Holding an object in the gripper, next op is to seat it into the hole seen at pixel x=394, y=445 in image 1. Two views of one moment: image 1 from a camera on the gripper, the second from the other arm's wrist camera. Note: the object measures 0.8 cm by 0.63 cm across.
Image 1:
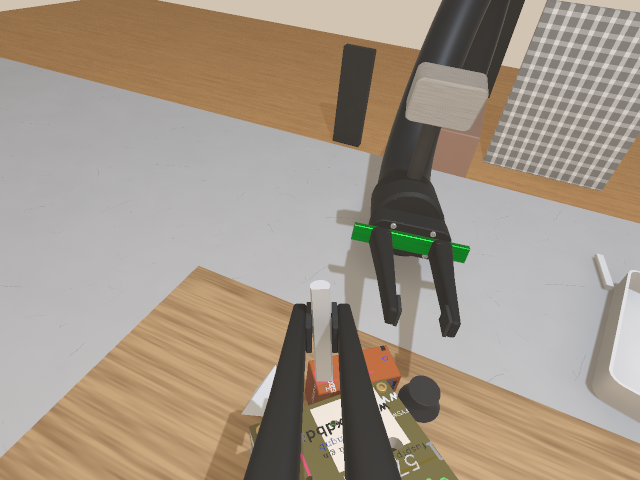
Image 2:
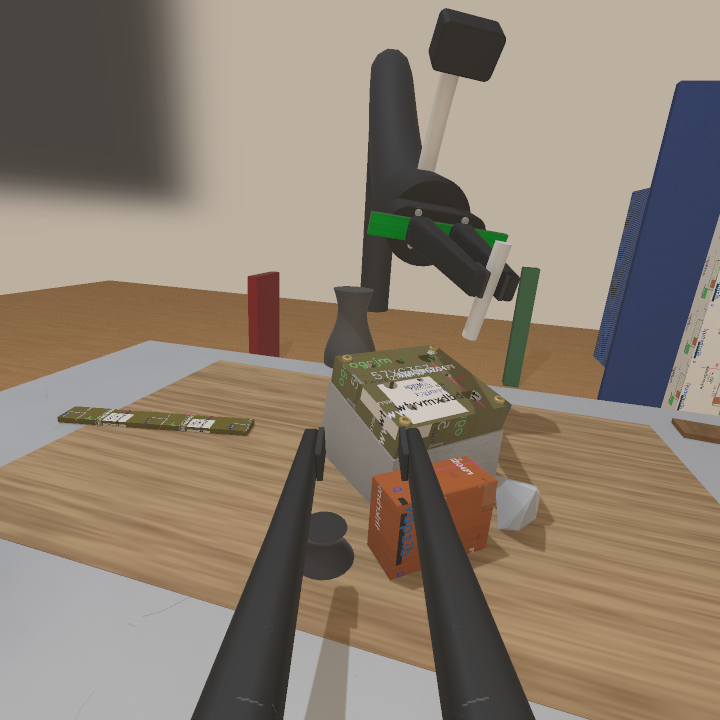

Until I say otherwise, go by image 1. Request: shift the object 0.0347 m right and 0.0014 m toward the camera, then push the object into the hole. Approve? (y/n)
No. Turn the object 23.0° counterclockwise, as seen from its rear end. Then make that move, and guide it straight in.
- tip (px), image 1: (324, 377)
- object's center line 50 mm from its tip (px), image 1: (320, 287)
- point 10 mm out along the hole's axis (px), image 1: (396, 431)
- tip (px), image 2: (469, 337)
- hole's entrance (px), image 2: (390, 384)
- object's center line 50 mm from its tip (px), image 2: (503, 244)
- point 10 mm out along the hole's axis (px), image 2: (394, 370)
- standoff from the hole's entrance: 0.0386 m
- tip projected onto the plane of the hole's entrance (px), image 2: (449, 396)
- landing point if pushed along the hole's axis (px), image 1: (323, 432)

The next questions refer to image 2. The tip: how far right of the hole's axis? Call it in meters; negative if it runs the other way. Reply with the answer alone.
0.0341

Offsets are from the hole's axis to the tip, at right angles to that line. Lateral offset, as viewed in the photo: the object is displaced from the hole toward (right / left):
Right

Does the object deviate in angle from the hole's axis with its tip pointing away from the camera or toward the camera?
toward

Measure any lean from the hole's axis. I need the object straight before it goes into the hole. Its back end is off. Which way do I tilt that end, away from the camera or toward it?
Toward the camera.
